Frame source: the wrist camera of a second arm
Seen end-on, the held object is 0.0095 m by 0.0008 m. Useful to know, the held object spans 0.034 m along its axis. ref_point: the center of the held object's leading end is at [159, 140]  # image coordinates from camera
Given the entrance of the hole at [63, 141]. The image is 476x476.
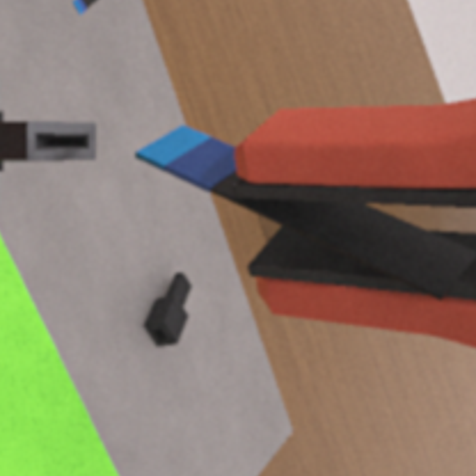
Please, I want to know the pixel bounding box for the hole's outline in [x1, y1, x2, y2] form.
[36, 135, 88, 146]
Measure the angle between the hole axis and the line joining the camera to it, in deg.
54
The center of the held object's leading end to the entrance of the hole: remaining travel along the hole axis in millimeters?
7.3 mm
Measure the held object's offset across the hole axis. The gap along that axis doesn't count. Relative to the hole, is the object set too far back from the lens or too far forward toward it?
Too far back from the lens, 9.0 mm.
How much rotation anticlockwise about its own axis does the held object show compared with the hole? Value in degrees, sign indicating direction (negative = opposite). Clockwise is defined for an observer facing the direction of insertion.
21
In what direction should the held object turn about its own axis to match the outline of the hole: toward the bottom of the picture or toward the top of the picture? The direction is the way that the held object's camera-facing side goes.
up
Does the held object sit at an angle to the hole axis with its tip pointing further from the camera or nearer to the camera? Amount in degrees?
0 degrees
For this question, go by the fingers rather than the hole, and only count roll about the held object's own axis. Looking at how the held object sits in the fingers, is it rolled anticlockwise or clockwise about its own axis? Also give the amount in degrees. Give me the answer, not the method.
1 degree clockwise
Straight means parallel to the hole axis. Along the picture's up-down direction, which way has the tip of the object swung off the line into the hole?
Upward
